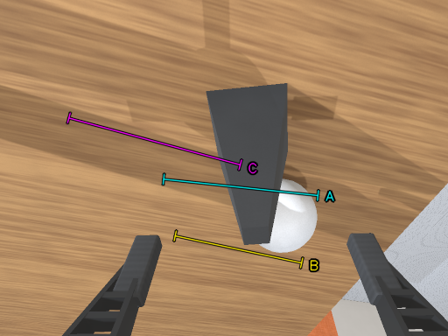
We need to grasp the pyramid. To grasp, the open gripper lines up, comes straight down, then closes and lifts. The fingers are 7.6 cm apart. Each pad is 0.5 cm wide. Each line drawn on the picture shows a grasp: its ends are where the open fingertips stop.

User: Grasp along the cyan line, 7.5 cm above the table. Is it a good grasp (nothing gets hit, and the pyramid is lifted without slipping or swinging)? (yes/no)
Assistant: yes
